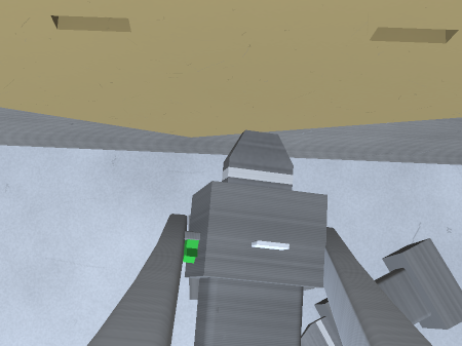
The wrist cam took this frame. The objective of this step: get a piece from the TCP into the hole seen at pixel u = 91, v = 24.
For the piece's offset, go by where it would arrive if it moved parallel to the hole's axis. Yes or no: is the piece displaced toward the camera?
No
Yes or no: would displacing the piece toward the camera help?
Yes
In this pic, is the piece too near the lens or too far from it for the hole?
Too far
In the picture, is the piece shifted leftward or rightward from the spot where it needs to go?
It's shifted rightward.
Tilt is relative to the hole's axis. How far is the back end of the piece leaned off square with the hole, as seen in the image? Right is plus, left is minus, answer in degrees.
-2°
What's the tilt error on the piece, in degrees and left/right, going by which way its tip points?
2° right
